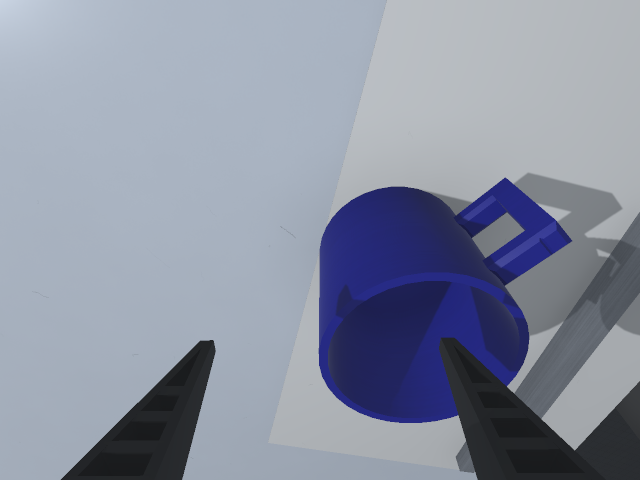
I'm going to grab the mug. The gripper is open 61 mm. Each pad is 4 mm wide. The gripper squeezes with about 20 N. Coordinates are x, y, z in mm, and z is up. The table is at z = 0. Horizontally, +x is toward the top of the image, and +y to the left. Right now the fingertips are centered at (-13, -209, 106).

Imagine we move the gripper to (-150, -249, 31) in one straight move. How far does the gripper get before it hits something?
About 77 mm

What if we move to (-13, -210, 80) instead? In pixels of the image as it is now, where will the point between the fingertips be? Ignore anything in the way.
(328, 287)

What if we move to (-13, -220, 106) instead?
(366, 344)

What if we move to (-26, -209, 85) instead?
(325, 327)

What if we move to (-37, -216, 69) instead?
(341, 319)

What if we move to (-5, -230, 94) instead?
(398, 293)

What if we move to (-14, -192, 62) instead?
(278, 260)

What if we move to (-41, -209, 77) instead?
(325, 343)
